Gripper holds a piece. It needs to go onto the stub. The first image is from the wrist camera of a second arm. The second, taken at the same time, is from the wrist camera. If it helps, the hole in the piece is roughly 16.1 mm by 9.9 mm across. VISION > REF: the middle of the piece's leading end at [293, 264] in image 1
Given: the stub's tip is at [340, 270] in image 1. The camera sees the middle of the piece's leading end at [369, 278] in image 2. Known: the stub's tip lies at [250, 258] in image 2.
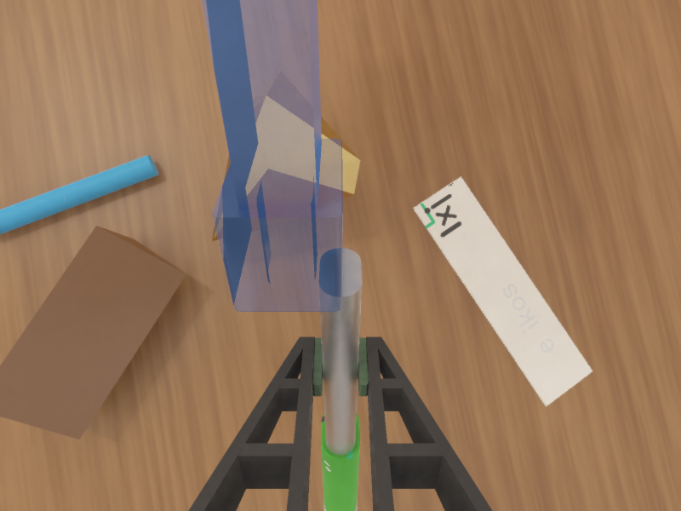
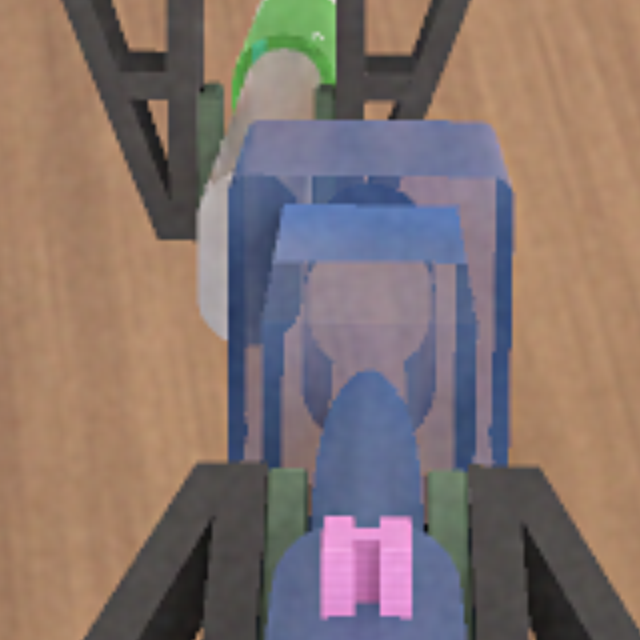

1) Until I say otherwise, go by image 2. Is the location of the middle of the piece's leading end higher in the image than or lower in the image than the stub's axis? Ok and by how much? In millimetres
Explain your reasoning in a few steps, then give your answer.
Leading end at [369, 278], stub at [250, 258]
Gap along the axis ≈ 0.4 mm
Pushed straight on, it lands at [369, 277]
Its miss has a component of 18.5 px down in the image
Scale that way ≈ 11.81 px/mm
Offset = 18.5 / 11.81 = 1.6 mm
=> 1.6 mm lower
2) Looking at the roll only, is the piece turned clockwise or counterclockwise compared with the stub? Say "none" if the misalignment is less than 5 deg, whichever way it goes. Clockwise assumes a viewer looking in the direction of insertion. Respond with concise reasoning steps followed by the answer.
Across its leading end, its midline runs from [245, 277] to [494, 280]
Matched to the stub, that would run from [245, 277] to [494, 280]
So it's rolled about 0°
=> none
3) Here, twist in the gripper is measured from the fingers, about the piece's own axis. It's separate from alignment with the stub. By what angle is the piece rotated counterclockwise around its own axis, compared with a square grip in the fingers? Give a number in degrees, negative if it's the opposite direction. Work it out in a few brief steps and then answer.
Across its leading end, its midline runs from [245, 277] to [494, 280]
Square in the fingers, that would run from [245, 277] to [494, 280]
So it's rolled about 0°
=> 0
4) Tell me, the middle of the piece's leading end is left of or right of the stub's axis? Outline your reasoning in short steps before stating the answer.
Leading end at [369, 278], stub at [250, 258]
Gap along the axis ≈ 0.4 mm
Pushed straight on, it lands at [369, 277]
Its miss has a component of 119.7 px right
Scale that way ≈ 12.14 px/mm
Offset = 119.7 / 12.14 = 9.9 mm
=> Right
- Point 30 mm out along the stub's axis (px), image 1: [340, 135]
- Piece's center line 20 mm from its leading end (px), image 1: [285, 181]
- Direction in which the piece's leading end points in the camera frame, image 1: [0.00, 0.76, 0.65]
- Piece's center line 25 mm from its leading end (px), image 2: [368, 370]
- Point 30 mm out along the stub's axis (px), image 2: [224, 368]
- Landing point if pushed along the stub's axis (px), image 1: [293, 266]
